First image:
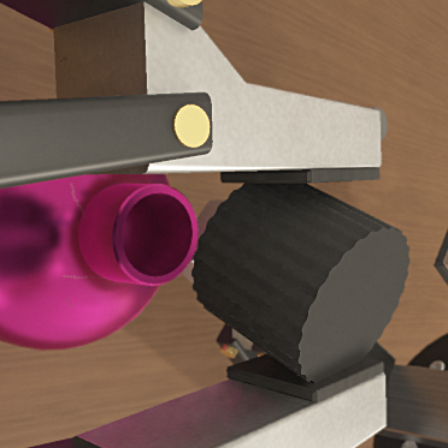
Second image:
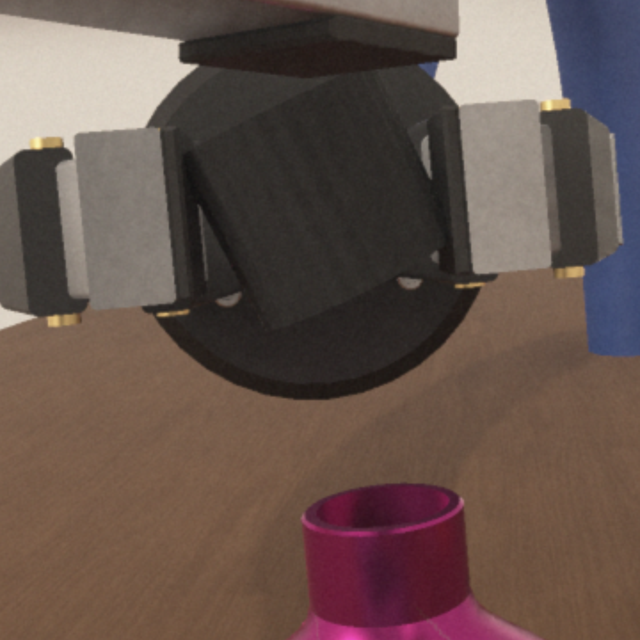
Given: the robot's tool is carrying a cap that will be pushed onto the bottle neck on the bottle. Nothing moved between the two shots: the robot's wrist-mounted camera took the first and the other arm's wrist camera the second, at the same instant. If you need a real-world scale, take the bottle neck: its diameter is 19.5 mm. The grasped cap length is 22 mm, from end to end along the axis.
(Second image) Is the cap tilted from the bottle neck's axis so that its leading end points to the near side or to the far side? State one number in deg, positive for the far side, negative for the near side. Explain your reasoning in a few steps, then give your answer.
If it were straight, the cap would be seen about 85° from end-on
It's seen about 83° from end-on
Its rear end leans 85 - 83 = 2° to the near side, so its leading end points to the far side
Answer: 2
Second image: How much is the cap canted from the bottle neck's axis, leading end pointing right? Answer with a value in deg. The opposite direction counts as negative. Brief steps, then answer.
Leading end at (360, 278)
20 mm back along its center line: (283, 127)
If it were straight, that would be at (345, 111)
The difference has a component of 62.8 px left
At about 8.55 px/mm, that's 62.8 / 8.55 = 7.3 mm
Its rear end leans asin(7.3 / 20) = 21° that way, so its leading end points right
Answer: 21
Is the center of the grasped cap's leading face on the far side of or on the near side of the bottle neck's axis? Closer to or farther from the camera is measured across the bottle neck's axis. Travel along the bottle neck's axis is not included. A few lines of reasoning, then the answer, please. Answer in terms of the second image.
The second image: leading end at (360, 278), bottle neck at (382, 505)
The first image: leading end at (255, 244), bottle neck at (159, 234)
Let g be the gap along the axis, d the offset away from the second image's camera, and s the offset to the right in the second image
s ≈ -0.3 mm
In the second image it looks 26.8 mm out along the axis: 0.96 g + 0.29 d = 26.8
In the first image it looks 15.0 mm out along the axis: 0.61 g - 0.79 d - 0.09 s = 15.0
Solving: g = 27.3 mm, d = 2.1 mm
Answer: Far side
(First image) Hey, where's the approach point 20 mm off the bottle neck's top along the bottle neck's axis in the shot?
(232, 239)
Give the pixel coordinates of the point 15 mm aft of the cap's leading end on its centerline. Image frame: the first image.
(323, 285)
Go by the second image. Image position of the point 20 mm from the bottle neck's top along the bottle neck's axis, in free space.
(368, 341)
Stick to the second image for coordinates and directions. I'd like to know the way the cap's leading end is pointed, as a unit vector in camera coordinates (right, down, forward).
[0.44, 0.89, 0.15]
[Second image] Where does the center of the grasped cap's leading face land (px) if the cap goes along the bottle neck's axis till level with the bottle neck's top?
(380, 501)
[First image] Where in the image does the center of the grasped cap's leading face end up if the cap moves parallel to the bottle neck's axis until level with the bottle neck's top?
(149, 236)
